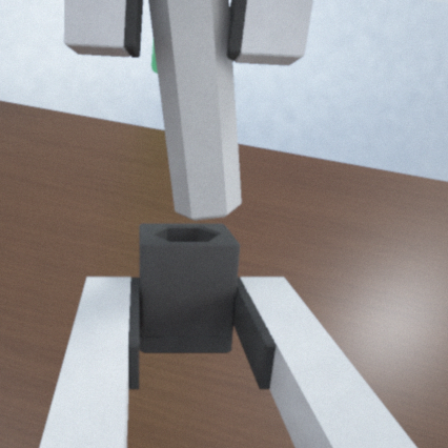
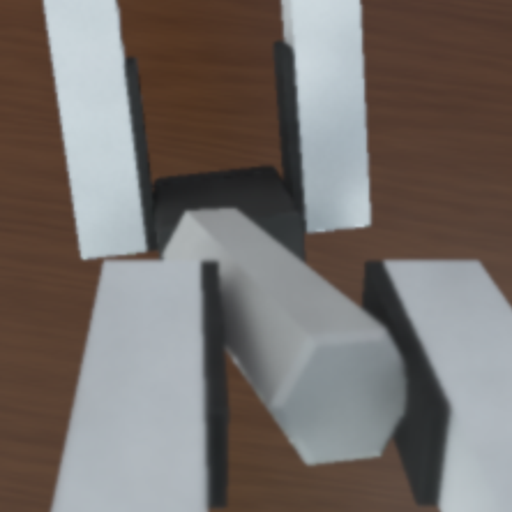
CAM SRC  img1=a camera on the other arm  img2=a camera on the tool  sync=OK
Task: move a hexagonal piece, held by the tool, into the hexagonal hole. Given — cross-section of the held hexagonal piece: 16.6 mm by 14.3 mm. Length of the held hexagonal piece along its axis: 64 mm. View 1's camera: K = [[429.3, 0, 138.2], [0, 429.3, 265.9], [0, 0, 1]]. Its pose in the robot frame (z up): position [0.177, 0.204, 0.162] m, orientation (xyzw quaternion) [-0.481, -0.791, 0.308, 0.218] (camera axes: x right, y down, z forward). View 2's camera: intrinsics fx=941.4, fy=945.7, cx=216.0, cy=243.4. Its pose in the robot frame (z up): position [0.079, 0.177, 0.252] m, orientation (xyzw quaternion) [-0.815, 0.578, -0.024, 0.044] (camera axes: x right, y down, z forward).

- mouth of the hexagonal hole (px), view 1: (185, 232)
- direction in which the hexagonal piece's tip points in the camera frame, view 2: [-0.23, -0.23, 0.94]
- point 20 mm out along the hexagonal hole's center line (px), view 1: (188, 159)
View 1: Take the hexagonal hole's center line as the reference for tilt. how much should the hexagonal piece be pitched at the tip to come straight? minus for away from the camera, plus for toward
+7°
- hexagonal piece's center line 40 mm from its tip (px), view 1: (191, 32)
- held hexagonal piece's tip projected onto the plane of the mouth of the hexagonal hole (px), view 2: (206, 233)
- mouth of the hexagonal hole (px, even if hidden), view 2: (235, 281)
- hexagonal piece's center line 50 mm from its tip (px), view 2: (305, 353)
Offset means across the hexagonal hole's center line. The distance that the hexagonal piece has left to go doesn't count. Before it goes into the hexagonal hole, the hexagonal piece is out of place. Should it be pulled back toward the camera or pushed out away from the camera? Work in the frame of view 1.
Pushed out
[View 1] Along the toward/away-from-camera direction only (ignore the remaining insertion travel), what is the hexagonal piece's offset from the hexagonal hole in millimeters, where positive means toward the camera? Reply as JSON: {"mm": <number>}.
{"mm": 9.0}
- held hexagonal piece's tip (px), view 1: (208, 210)
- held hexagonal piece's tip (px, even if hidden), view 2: (210, 250)
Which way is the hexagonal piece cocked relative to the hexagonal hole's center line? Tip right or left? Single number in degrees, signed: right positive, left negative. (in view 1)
+8
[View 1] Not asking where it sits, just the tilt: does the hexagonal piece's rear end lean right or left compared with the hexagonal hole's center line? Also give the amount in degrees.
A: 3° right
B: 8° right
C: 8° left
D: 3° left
C
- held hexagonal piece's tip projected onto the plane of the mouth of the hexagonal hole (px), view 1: (206, 242)
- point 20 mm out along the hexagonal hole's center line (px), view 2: (248, 329)
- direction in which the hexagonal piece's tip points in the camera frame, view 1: [0.16, 0.90, 0.42]
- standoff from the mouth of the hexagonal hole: 8.5 mm
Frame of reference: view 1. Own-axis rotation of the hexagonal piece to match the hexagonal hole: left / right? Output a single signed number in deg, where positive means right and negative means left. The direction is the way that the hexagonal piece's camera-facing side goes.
+6
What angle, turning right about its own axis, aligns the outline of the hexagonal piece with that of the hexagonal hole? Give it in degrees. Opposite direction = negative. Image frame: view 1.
+6
